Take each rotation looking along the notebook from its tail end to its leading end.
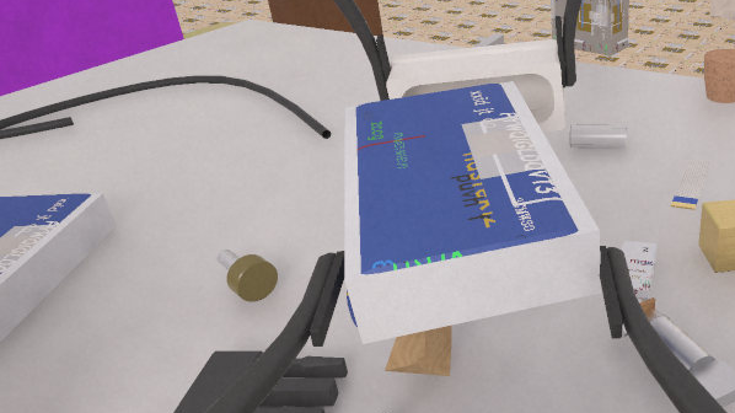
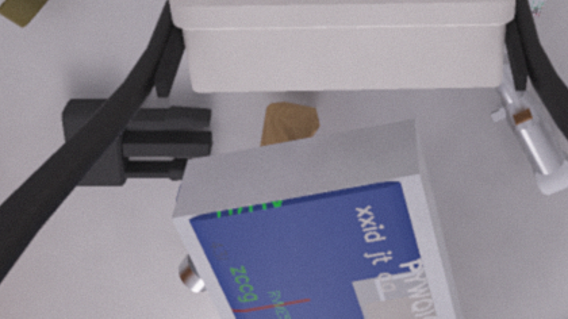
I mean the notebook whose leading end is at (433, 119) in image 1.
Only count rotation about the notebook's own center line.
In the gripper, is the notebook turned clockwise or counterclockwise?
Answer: counterclockwise
